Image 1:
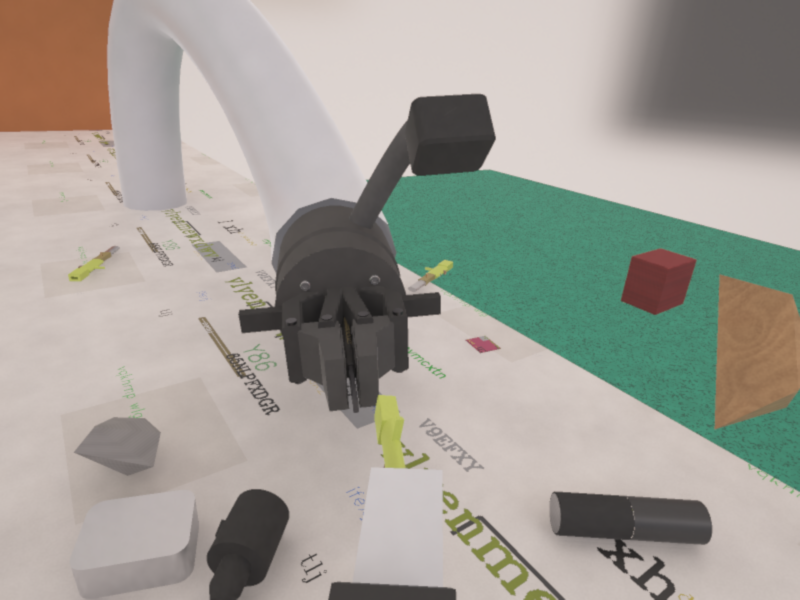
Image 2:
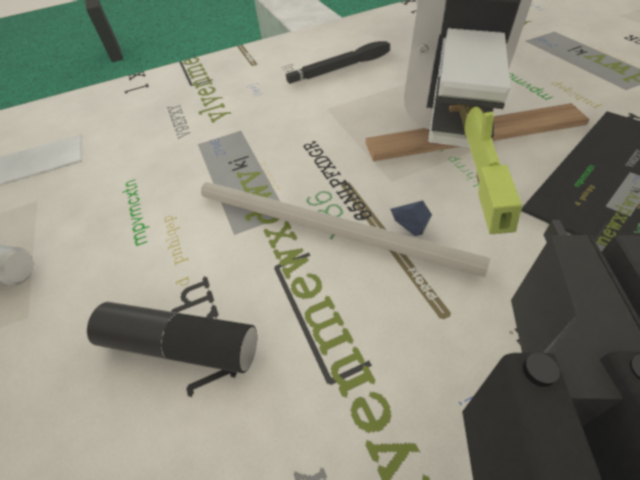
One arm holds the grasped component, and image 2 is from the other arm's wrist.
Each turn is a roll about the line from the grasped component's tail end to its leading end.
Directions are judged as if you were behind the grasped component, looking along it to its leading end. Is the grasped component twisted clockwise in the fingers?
yes
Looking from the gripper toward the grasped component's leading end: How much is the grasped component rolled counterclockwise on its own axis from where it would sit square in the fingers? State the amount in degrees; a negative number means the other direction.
-11.1
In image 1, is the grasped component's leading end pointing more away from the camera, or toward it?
away
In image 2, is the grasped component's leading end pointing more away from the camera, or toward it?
toward
